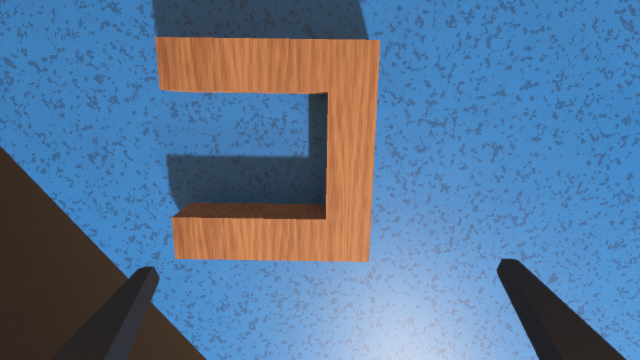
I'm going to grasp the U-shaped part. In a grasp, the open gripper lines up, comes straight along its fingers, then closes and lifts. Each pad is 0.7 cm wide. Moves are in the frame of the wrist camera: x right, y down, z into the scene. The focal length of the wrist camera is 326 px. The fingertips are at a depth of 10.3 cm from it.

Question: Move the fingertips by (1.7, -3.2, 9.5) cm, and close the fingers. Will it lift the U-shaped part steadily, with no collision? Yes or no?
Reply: No

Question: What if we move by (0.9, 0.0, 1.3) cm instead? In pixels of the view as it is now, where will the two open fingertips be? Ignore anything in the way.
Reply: (199, 262) and (502, 255)

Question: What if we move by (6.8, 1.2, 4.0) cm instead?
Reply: (357, 273) and (605, 268)

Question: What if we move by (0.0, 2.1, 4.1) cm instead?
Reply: (203, 292) and (447, 287)

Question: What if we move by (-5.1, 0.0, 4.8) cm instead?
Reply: (98, 242) and (331, 237)
